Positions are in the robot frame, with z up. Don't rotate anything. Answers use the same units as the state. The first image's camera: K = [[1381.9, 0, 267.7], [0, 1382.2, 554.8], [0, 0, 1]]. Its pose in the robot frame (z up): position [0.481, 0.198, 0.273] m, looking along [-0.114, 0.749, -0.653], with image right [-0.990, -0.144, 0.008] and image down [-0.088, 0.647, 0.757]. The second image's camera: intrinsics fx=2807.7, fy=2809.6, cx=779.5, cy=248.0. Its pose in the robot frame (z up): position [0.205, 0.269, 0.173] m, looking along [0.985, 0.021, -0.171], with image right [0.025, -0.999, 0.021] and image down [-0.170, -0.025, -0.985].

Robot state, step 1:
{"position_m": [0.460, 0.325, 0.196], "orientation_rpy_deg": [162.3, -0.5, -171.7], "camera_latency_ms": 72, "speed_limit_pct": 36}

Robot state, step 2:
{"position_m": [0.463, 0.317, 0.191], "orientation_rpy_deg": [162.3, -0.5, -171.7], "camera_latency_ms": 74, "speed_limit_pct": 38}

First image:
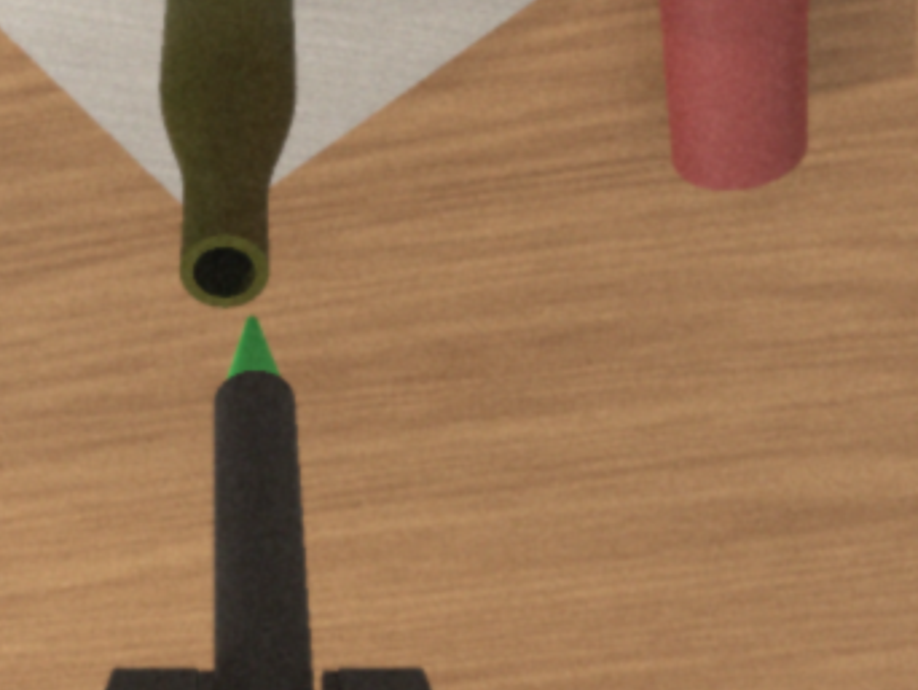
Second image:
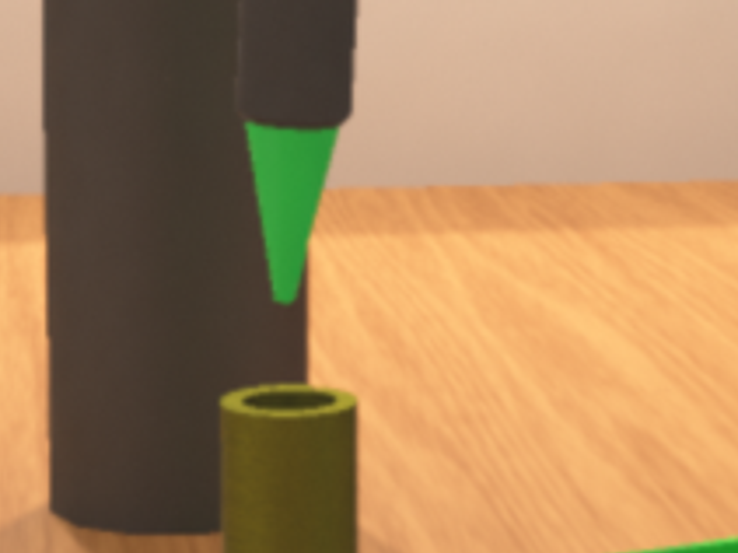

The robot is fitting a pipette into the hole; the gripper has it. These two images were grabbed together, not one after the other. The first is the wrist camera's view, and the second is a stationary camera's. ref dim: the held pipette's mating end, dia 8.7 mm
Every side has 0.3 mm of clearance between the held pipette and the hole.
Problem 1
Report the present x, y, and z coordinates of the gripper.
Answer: [0.463, 0.317, 0.191]
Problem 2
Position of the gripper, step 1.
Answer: [0.460, 0.325, 0.196]
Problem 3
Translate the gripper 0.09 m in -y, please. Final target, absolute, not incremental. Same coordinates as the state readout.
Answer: [0.463, 0.227, 0.191]
